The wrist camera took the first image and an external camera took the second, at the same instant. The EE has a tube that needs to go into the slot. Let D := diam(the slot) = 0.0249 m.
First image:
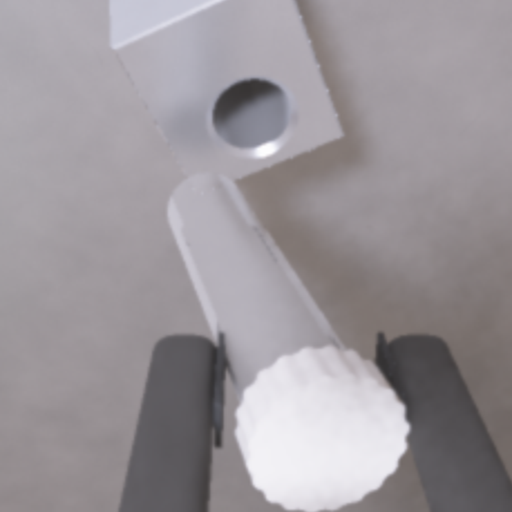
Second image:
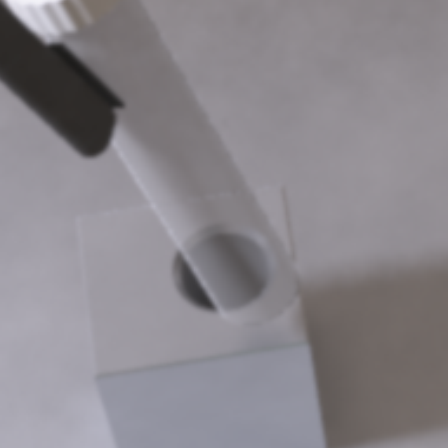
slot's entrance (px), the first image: [252, 118]
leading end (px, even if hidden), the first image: [205, 209]
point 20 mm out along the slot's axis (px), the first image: [261, 156]
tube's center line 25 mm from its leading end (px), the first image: [221, 239]
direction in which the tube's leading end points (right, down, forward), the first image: [-0.22, -0.48, 0.85]
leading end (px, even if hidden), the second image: [260, 292]
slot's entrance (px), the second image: [224, 267]
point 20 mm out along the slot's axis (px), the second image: [216, 229]
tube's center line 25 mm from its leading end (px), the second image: [224, 233]
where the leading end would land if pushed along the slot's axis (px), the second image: [268, 331]
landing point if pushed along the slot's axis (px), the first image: [199, 167]
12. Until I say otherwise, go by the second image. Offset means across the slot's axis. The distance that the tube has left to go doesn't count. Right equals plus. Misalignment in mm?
8.3 mm
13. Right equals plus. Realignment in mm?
-8.3 mm
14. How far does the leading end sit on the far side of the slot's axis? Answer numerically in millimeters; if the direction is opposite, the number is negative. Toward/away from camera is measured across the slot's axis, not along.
-22.6
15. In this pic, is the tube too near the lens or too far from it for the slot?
Too near
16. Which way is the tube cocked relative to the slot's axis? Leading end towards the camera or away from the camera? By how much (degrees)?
13° towards
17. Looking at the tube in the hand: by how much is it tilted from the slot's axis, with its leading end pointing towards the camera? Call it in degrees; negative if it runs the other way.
+13
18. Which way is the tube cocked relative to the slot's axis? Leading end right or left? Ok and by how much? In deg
15° right
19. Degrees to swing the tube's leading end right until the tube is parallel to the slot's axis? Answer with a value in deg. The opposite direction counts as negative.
-15
